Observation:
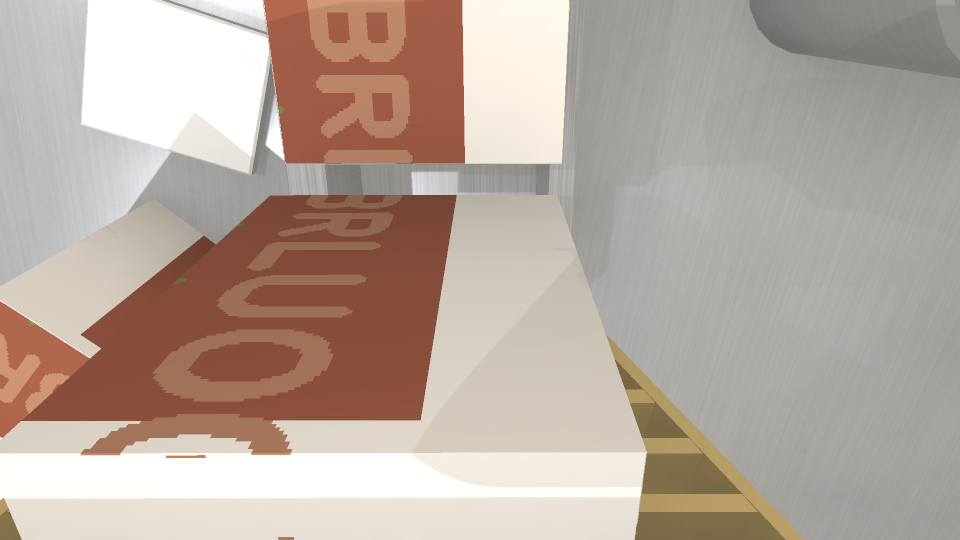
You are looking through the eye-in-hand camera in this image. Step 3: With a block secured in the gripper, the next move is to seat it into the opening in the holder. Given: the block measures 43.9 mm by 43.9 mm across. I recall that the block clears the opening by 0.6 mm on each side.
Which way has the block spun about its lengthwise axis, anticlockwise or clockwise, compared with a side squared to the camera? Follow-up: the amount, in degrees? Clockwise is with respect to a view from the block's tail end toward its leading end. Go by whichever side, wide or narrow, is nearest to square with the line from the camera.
Anticlockwise, 13.0°

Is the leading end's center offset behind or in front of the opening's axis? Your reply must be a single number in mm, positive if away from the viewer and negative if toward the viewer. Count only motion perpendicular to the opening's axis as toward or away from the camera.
-2.7

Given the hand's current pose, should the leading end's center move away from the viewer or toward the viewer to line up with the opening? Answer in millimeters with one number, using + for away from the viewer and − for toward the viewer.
2.7

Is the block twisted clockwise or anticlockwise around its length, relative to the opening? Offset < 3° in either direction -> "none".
none
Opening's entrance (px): (440, 268)
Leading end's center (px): (420, 321)
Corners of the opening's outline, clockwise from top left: (324, 164), (549, 164), (542, 358), (345, 358)
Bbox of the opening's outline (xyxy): [324, 164, 549, 358]
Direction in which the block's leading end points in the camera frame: [0.00, -0.41, 0.91]
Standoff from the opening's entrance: 29.8 mm
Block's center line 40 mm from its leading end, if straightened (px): (382, 495)
